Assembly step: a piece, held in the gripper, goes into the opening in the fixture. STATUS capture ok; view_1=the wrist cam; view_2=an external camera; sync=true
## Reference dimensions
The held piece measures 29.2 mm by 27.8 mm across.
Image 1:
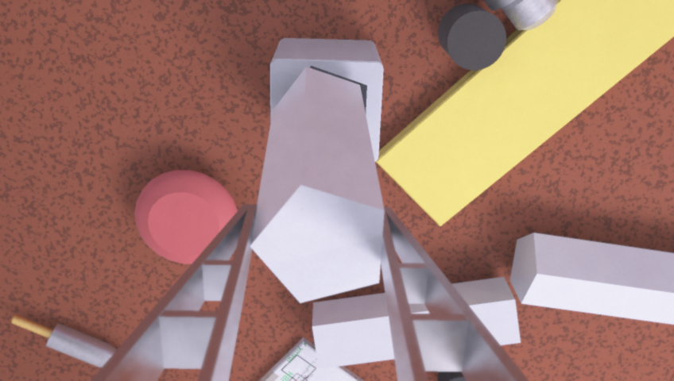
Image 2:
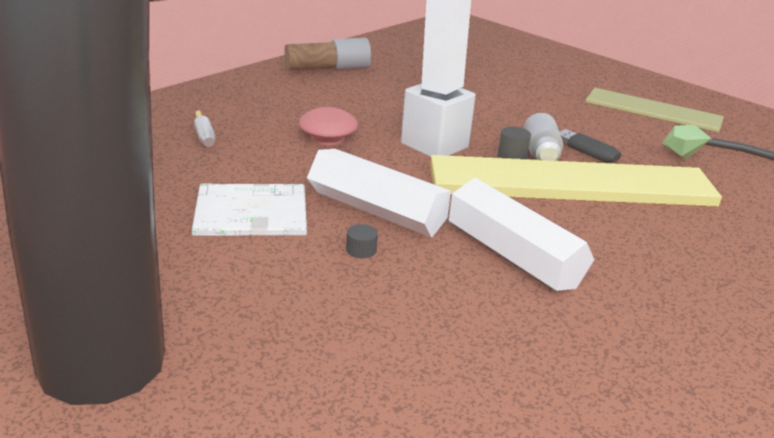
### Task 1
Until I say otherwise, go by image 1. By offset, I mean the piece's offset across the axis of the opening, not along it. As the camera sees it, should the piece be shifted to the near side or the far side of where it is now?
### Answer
the far side
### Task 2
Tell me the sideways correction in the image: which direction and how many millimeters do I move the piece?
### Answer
Right, 1.8 mm
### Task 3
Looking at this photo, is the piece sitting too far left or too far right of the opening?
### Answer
It's sitting too far left.
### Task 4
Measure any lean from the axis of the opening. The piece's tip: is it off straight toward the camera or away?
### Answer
Toward, by 4°.
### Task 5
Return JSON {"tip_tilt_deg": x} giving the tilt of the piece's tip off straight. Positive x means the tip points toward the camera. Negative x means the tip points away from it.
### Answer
{"tip_tilt_deg": 4}
